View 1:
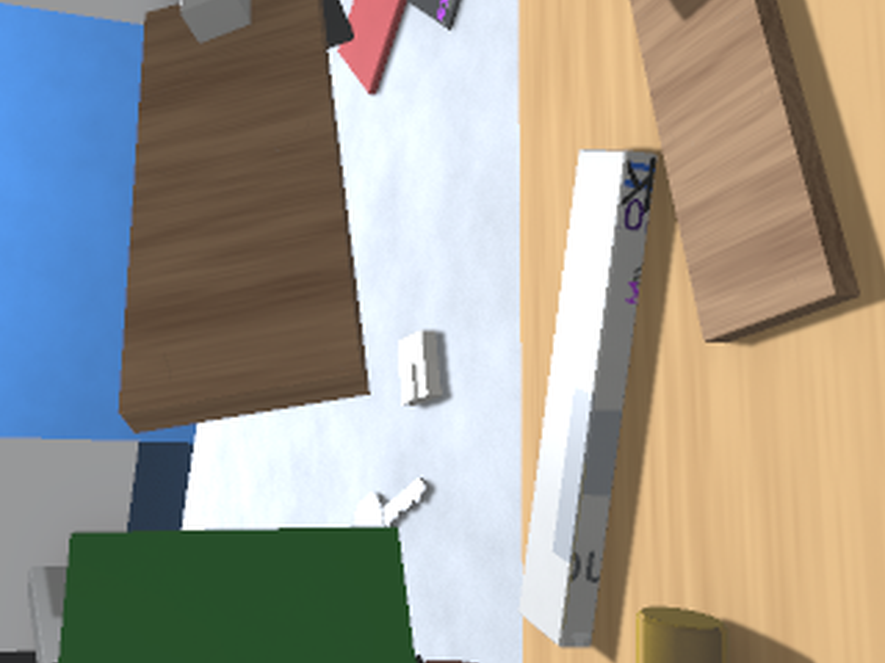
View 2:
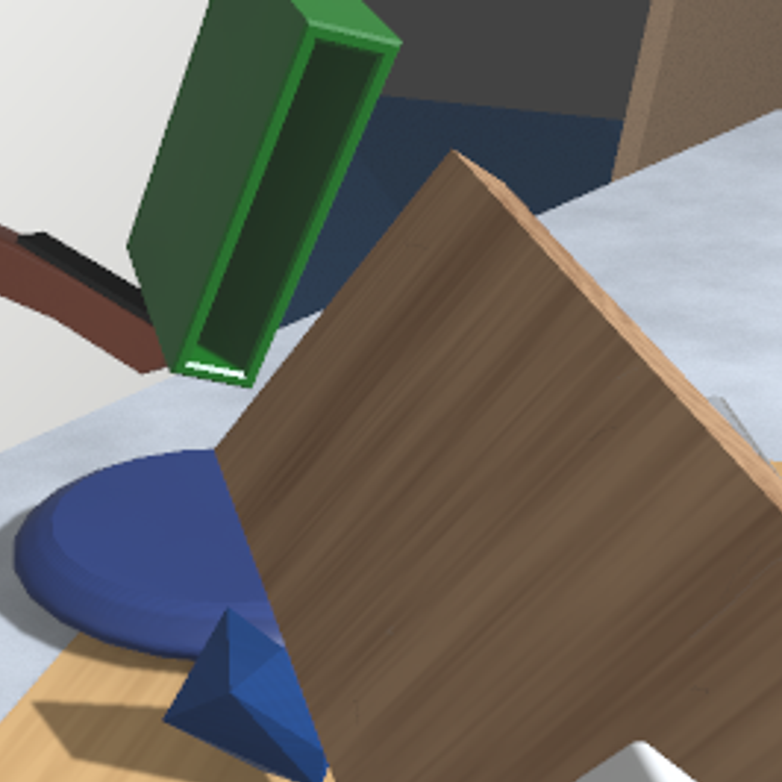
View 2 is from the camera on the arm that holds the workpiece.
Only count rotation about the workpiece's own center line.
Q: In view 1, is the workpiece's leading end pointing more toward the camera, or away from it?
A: toward
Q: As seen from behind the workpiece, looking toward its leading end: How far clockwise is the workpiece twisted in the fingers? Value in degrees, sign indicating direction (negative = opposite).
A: -8
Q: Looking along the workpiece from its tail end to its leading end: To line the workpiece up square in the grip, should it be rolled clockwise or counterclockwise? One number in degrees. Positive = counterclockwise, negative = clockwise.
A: -8
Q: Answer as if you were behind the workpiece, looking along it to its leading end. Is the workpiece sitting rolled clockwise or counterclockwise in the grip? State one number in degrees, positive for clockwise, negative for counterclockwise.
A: -8
